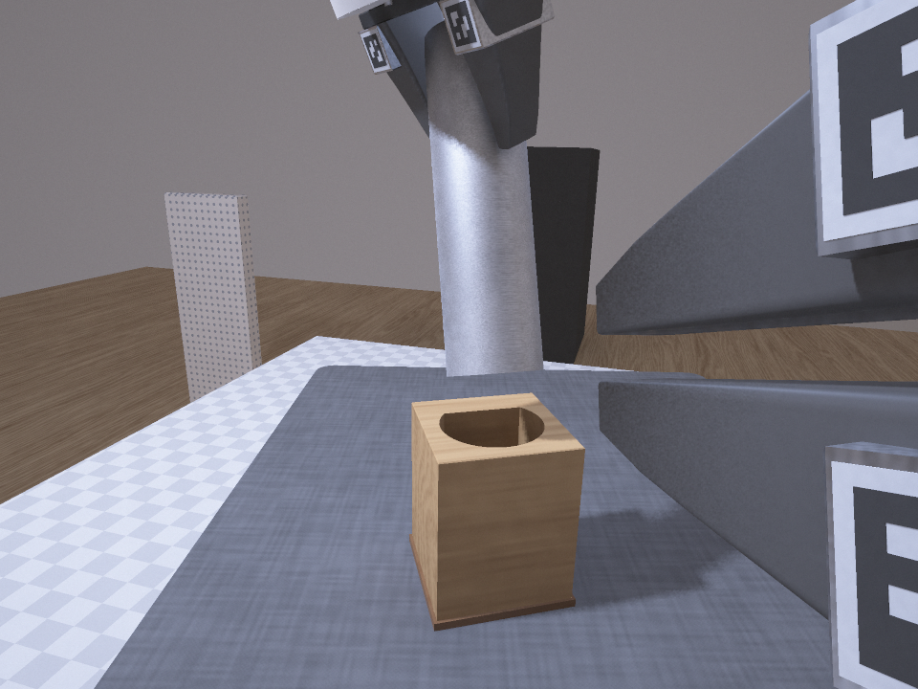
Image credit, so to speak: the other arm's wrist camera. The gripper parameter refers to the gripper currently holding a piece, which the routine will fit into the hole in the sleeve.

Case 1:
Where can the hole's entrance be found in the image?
(491, 423)
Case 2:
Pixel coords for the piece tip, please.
(495, 372)
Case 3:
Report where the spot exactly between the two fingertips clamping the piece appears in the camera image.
(483, 144)
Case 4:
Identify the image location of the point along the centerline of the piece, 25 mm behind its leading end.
(490, 311)
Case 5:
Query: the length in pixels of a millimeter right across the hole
2.4
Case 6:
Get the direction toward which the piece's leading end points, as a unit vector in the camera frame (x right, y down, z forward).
[0.07, 1.00, -0.03]
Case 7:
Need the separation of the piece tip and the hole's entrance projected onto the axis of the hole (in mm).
22.9
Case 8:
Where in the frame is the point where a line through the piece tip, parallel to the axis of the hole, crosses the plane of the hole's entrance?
(493, 424)
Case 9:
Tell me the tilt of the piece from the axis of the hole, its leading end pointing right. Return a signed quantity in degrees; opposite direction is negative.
6.4
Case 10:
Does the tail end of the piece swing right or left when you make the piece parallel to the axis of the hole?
Right
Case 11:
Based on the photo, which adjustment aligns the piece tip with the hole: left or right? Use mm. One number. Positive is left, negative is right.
0.5
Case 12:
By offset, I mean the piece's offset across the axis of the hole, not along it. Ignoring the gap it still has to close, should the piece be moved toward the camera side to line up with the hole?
No
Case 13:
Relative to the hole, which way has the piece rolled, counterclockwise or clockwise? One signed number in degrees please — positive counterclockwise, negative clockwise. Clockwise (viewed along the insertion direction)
6.1
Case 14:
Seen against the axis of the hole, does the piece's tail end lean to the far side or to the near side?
Far side
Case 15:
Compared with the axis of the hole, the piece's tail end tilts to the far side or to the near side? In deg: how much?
19.3° to the far side
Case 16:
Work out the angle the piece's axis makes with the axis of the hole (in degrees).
20.3
